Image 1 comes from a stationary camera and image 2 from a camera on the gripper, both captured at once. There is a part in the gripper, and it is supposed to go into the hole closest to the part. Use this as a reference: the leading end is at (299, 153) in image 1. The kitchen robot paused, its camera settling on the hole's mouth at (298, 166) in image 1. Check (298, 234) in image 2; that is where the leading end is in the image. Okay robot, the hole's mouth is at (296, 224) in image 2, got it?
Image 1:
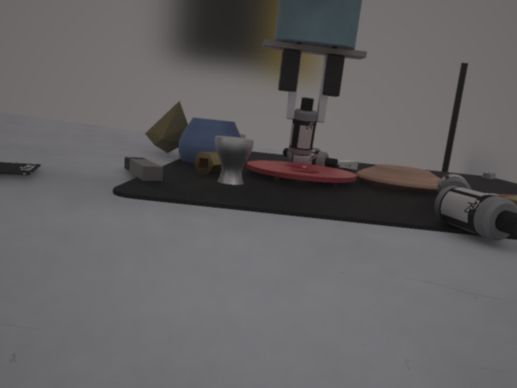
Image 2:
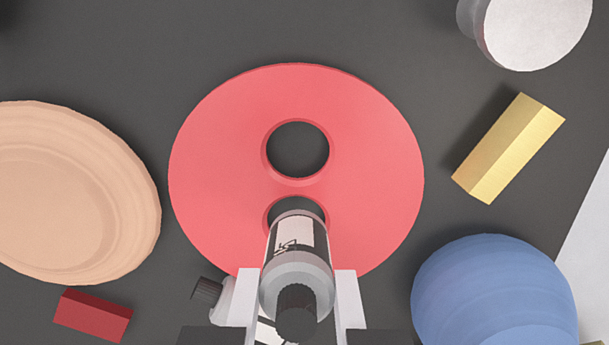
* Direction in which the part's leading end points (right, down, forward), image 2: [0.00, -0.30, 0.95]
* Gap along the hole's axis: 14.0 mm
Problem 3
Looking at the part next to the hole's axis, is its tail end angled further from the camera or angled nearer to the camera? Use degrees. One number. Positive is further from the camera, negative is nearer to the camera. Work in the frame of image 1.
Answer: -8
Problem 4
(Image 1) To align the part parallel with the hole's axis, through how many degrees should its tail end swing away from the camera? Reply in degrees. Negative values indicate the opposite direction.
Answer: +8
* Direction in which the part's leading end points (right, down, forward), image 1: [-0.11, 0.94, 0.32]
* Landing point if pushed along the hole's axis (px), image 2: (298, 216)
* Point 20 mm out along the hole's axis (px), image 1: (301, 147)
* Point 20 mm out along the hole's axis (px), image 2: (295, 251)
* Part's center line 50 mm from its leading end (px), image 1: (306, 105)
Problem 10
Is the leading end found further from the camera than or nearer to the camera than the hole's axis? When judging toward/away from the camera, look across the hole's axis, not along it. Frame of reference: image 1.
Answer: Nearer
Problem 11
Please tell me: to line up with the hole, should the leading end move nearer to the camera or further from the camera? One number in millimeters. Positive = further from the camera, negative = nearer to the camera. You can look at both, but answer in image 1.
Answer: +4.3
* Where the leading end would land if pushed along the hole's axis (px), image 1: (298, 166)
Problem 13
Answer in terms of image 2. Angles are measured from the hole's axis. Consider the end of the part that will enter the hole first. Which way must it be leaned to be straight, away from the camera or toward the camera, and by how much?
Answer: Toward the camera, 8°
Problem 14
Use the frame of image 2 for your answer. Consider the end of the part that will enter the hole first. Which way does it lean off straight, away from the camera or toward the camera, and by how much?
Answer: Away from the camera, 8°
